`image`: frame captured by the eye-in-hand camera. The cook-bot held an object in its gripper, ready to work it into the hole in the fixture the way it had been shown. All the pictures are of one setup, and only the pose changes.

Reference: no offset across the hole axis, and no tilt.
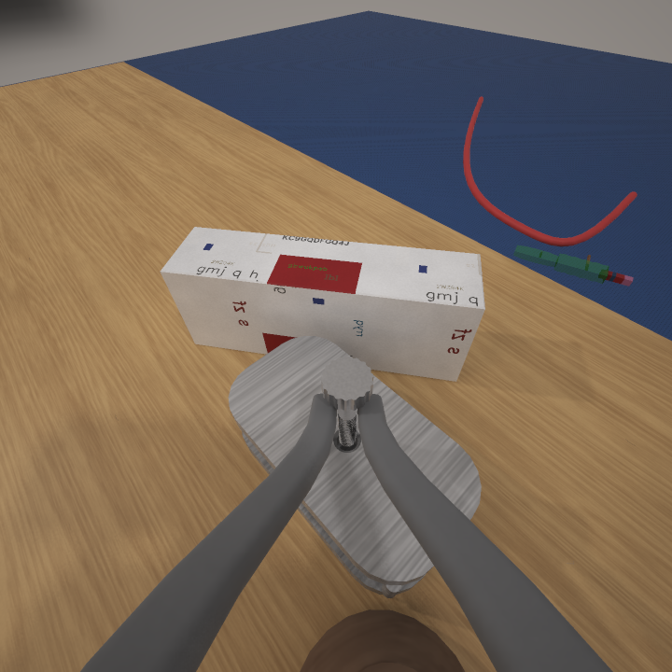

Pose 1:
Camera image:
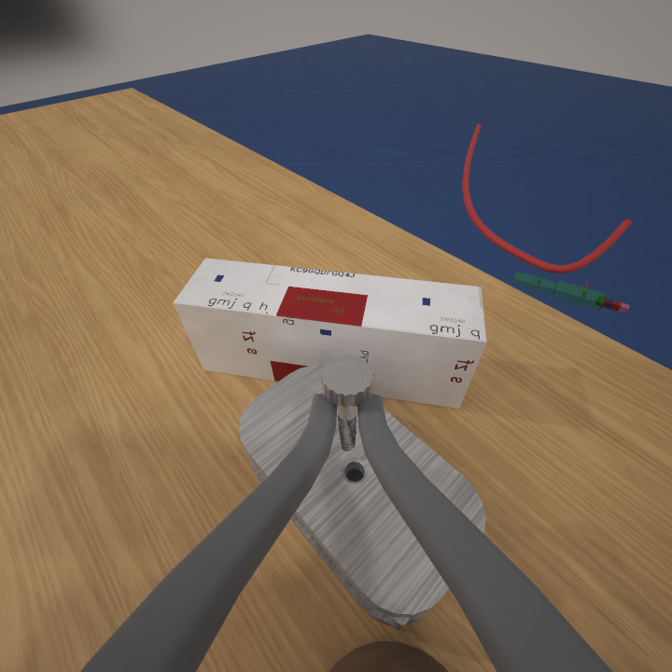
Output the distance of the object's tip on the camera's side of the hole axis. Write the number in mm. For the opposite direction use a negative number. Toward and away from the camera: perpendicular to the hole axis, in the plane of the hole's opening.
-4.4

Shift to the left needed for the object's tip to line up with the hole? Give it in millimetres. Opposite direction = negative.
-2.9

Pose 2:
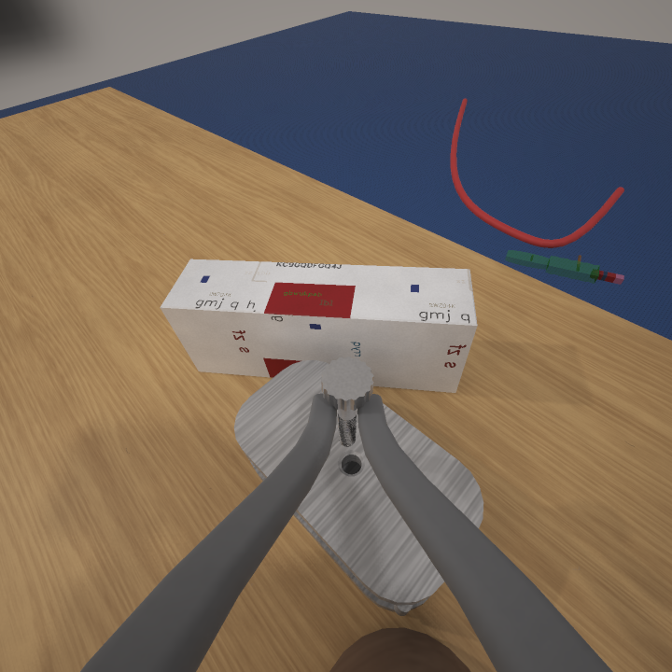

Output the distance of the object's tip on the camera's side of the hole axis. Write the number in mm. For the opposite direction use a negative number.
-4.7

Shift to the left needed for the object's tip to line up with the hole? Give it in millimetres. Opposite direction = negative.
-0.6

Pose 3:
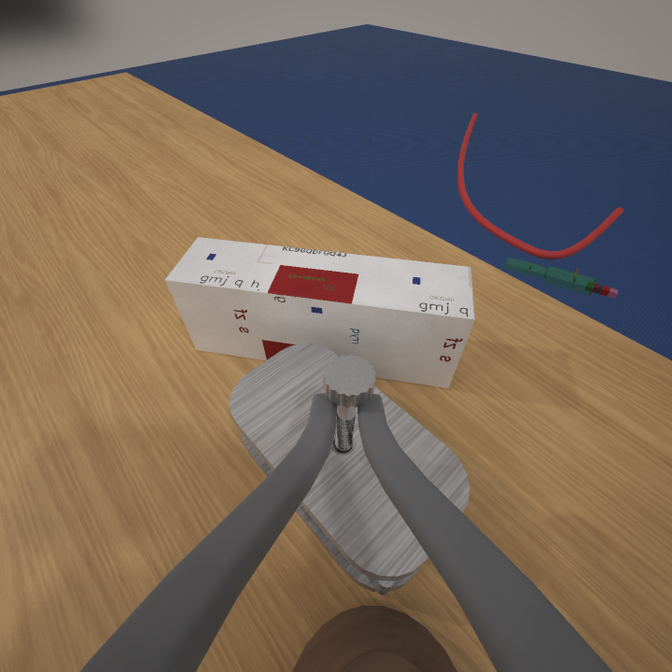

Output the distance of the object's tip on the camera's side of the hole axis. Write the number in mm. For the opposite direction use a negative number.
3.7

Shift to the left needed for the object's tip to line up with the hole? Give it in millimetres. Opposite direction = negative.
0.2

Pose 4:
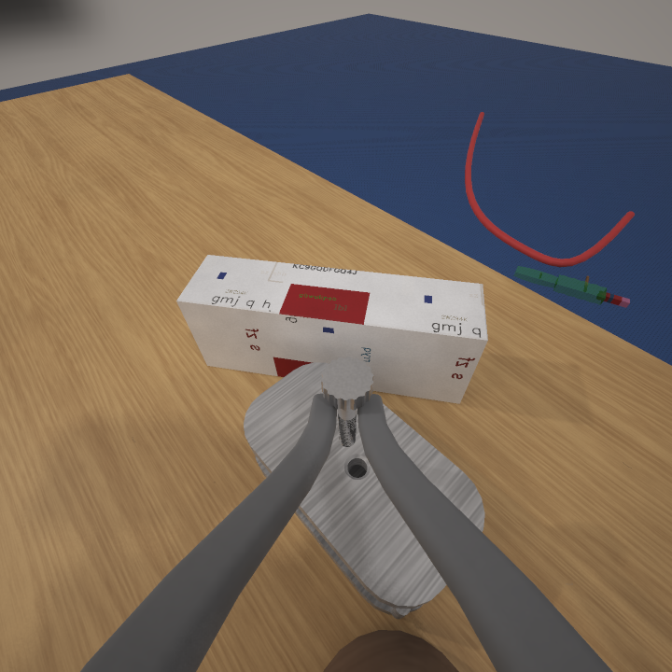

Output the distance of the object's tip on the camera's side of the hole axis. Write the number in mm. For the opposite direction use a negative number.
-4.1

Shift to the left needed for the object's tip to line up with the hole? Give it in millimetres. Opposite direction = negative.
-3.9

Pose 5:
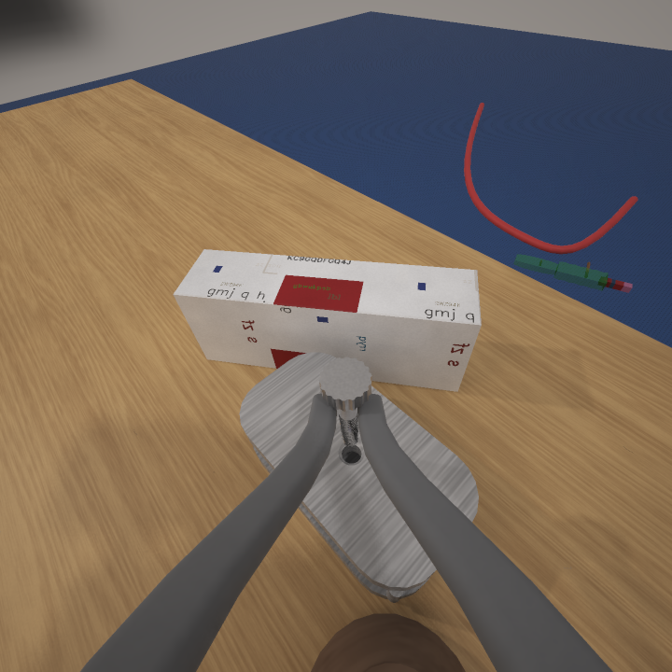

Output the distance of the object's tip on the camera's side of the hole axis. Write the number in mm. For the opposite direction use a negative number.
-0.2

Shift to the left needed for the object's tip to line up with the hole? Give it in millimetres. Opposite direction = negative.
-0.2

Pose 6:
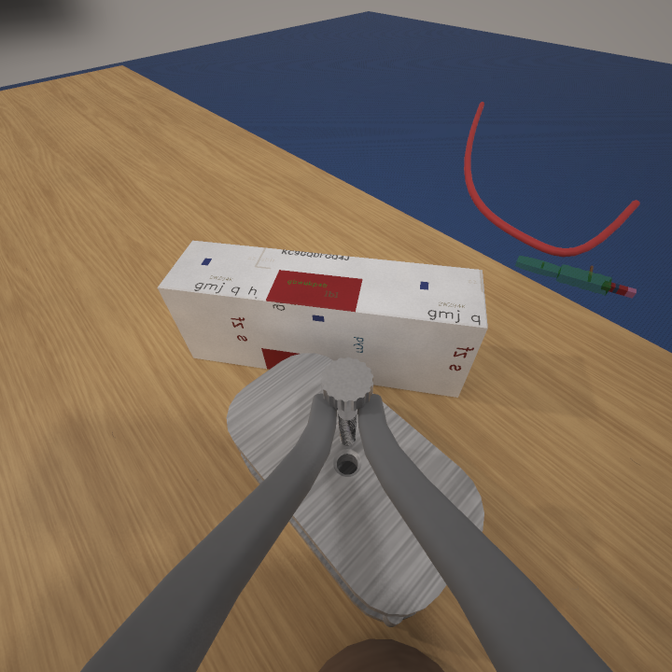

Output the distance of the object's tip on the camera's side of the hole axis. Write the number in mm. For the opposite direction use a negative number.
-7.5

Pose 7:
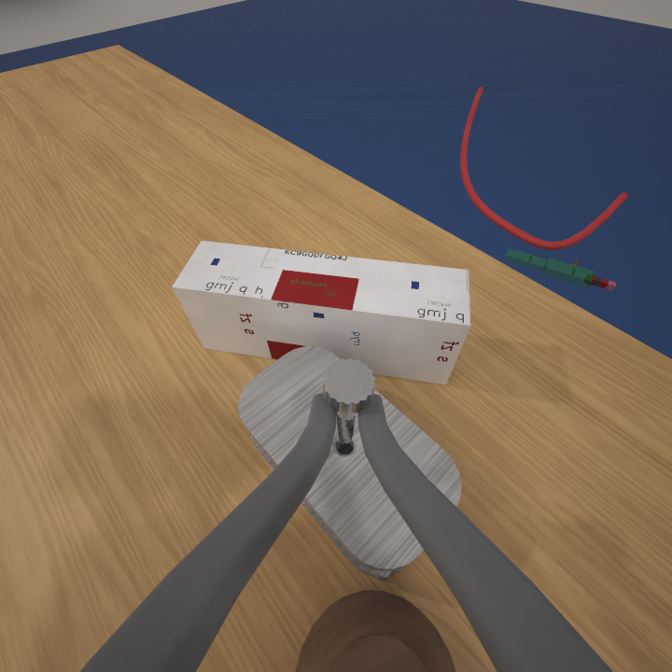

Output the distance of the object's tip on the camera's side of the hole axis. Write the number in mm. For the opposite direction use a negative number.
3.6

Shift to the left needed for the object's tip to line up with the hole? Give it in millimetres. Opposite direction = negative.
-0.1
